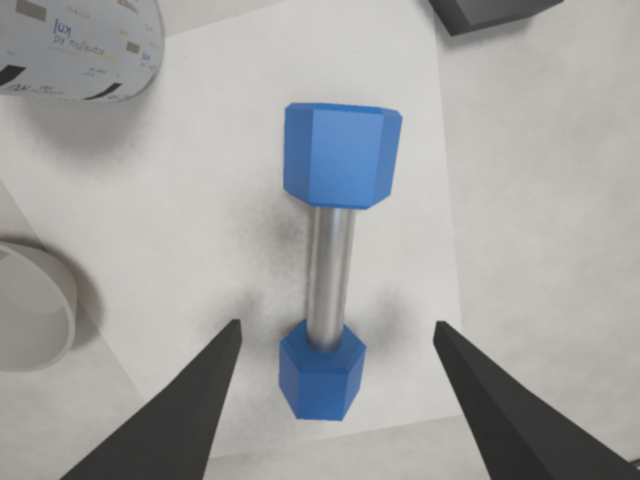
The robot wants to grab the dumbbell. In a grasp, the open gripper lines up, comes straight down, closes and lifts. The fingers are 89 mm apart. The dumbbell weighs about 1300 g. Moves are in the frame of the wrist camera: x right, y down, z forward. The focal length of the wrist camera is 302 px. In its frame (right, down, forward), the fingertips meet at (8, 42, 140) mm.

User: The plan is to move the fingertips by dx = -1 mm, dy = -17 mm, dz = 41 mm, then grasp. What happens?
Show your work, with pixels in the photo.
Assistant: Open fingertips: (257, 280) and (406, 281)
Their height above the table: 33 mm
Way in: clear.
The fingers overlap it by 5 mm from their tips.
They meet a corner or a slope.
That's too steep for friction to hold.
Answer: It slips out of the fingers as they lift.

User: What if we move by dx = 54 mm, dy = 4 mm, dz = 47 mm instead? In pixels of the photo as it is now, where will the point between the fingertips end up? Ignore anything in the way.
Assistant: (420, 314)

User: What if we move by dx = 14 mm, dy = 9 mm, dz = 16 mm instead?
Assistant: (364, 338)

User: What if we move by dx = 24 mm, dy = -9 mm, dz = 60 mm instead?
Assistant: (369, 289)

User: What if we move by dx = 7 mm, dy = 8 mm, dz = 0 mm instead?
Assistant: (352, 347)

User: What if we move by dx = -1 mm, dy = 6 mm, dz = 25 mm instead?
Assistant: (334, 327)

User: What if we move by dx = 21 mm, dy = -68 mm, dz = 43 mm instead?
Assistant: (368, 195)

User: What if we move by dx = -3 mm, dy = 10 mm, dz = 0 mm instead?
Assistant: (330, 352)
